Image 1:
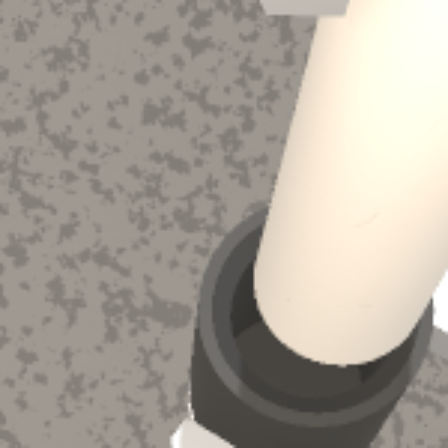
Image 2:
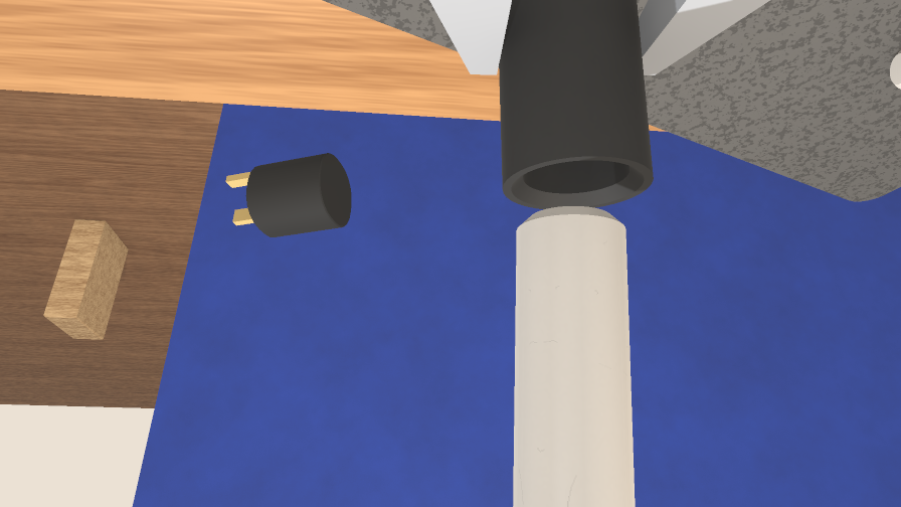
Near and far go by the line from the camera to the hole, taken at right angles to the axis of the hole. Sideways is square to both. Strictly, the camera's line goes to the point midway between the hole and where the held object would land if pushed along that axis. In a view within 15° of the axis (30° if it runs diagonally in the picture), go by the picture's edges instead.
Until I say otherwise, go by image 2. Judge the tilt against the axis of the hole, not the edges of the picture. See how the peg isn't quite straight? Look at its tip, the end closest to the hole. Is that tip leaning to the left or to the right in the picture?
Right

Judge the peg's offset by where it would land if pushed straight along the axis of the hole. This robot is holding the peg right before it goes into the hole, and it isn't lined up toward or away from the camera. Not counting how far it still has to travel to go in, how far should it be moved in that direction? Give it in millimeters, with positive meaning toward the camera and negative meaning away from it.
-1 mm

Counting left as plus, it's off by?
1 mm

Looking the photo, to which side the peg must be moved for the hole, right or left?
Right

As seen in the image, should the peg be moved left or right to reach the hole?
Right
